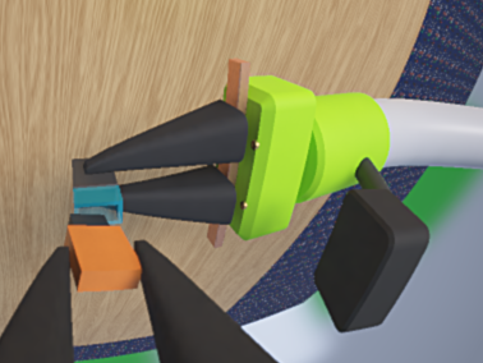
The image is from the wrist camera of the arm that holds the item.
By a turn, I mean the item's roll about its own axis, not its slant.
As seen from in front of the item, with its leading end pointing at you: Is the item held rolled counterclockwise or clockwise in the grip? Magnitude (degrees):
counterclockwise, 12 degrees
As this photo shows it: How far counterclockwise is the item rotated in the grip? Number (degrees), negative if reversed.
-12
